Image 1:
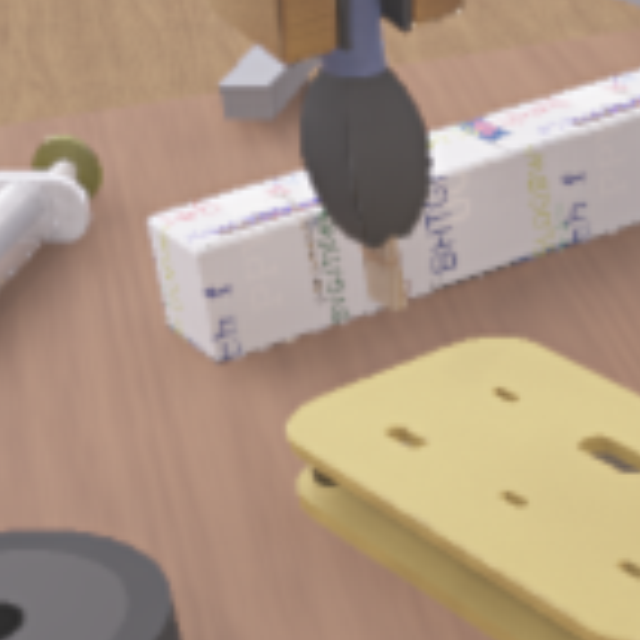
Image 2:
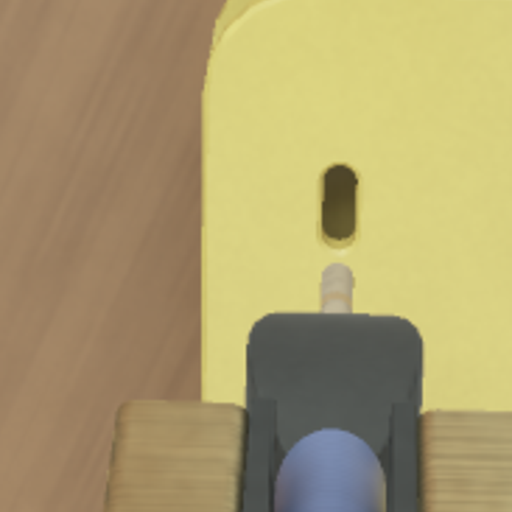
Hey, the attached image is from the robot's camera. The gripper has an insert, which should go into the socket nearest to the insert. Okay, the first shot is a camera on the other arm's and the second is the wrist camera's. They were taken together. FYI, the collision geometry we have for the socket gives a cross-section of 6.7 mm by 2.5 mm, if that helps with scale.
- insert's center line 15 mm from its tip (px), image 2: (333, 402)
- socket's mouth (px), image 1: (406, 435)
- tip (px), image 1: (387, 301)
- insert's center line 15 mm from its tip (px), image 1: (369, 174)
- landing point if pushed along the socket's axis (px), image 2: (339, 209)
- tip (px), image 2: (336, 304)
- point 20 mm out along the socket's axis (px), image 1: (383, 277)
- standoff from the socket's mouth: 17 mm
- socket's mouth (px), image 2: (339, 209)
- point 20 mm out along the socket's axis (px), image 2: (335, 322)
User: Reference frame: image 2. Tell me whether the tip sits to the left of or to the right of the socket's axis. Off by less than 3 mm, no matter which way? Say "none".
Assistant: none
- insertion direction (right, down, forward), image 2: [0.04, -0.43, 0.90]
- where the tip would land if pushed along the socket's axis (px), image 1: (406, 435)
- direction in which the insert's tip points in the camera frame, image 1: [0.06, 0.82, 0.57]
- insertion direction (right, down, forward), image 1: [0.06, 0.82, 0.57]
